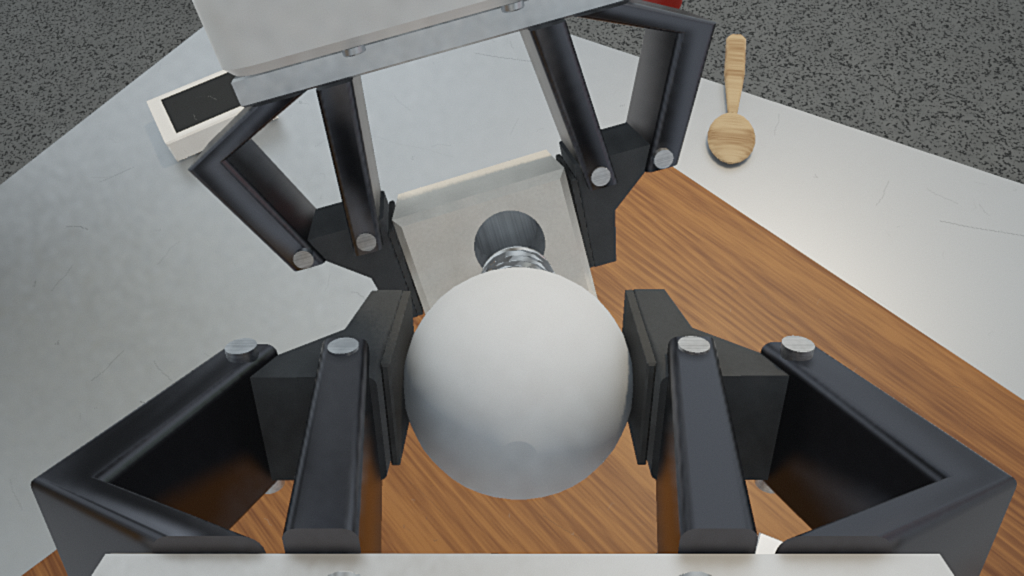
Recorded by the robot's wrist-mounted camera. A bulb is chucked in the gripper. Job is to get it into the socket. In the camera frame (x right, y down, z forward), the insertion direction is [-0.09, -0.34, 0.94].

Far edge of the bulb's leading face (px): (528, 308)

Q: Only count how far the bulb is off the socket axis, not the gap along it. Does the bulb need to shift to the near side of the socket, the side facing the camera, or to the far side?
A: near

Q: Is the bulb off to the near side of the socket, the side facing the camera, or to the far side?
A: far
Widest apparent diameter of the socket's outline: 72 px
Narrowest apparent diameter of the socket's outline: 68 px
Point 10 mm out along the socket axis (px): (514, 257)
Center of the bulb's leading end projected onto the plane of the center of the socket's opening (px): (510, 257)

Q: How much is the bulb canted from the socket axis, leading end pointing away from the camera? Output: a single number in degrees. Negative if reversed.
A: -5

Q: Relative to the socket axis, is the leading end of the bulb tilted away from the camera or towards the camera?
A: Towards
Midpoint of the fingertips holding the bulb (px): (517, 336)

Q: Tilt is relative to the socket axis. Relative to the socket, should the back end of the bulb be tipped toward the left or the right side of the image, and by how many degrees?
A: Toward the right side, 8 degrees
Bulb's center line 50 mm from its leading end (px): (518, 419)
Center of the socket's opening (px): (509, 245)
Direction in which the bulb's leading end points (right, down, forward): [0.01, -0.46, 0.89]
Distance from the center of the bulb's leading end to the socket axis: 3 mm
